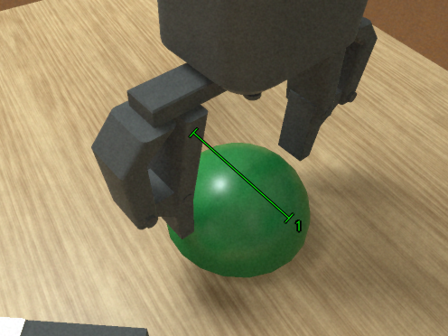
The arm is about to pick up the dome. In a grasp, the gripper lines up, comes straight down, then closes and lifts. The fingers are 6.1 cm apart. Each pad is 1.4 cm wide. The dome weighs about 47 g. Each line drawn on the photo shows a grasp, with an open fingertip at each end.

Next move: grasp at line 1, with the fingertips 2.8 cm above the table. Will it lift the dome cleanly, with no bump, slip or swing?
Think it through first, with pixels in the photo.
Open fingertips: (193, 132) and (289, 218)
Way in: clear.
The fingers overlap it by 0.6 cm from their tips.
They meet a corner or a slope.
That's too steep for friction to hold.
Answer: No
